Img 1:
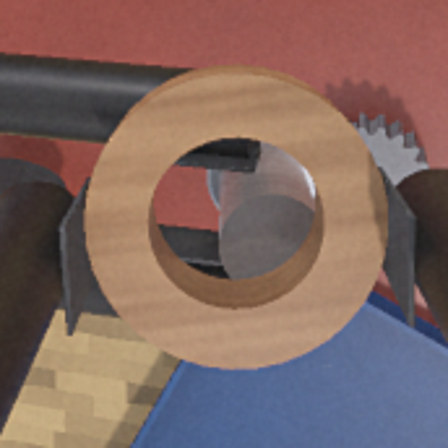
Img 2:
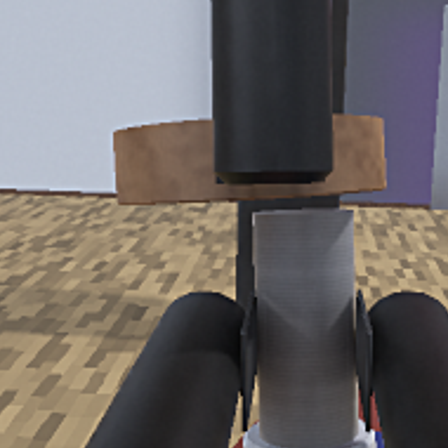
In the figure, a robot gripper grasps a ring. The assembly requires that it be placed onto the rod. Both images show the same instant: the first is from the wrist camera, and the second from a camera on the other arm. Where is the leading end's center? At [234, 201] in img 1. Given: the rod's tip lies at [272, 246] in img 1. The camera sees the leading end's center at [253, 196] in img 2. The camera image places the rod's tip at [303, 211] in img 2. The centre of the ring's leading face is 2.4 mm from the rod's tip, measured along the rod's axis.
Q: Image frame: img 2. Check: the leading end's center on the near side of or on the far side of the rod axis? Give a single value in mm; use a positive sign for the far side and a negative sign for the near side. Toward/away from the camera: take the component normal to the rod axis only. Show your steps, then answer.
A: Img 2: leading end at [253, 196], rod at [303, 211]
Img 1: leading end at [234, 201], rod at [272, 246]
Let g be the gap along the axis, d the offset away from img 2's camera, and s the offset to the right in img 2
s ≈ -6.7 mm
In img 2 it looks 2.2 mm out along the axis: 1.0 g + 0.05 d = 2.2
In img 1 it looks -3.9 mm across the axis (right is positive): 0.98 d - 0.18 s = -3.9
Solving: g = 2.5 mm, d = -5.2 mm
So: -5.2
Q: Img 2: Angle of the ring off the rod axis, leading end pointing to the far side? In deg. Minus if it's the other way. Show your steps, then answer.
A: If it were straight, the ring would be seen about 88° from end-on
It's seen about 89° from end-on
Its tail end leans 89 - 88 = 1° to the far side, so its leading end points to the near side
So: -1
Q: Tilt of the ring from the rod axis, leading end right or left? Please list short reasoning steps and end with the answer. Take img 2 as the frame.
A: Leading end at [253, 196]
10 mm back along its center line: [249, 121]
If it were straight, that would be at [251, 121]
The difference has a component of 2.0 px left
At about 7.52 px/mm, that's 2.0 / 7.52 = 0.3 mm
Its tail end leans asin(0.3 / 10) = 2° that way, so its leading end points right
So: right
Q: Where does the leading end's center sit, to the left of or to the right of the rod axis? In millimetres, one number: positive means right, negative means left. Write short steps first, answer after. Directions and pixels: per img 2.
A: Leading end at [253, 196], rod at [303, 211]
Gap along the axis ≈ 2.4 mm
Pushed straight on, it lands at [253, 214]
Its miss has a component of 49.1 px left
Scale that way ≈ 7.29 px/mm
Offset = 49.1 / 7.29 = 6.7 mm
So: -6.7
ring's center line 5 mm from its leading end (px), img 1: [235, 213]
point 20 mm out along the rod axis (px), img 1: [283, 314]
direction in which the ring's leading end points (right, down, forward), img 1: [0.02, -0.11, 0.99]
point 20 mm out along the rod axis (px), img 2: [299, 69]
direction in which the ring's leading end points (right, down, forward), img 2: [0.05, 1.00, 0.01]
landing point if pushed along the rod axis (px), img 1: [234, 195]
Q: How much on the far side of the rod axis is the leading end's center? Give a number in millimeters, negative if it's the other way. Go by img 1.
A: -7.3
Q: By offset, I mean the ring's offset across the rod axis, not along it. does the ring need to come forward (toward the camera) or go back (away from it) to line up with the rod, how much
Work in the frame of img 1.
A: back, 7.3 mm
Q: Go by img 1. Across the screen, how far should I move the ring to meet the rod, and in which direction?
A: 4.3 mm to the right
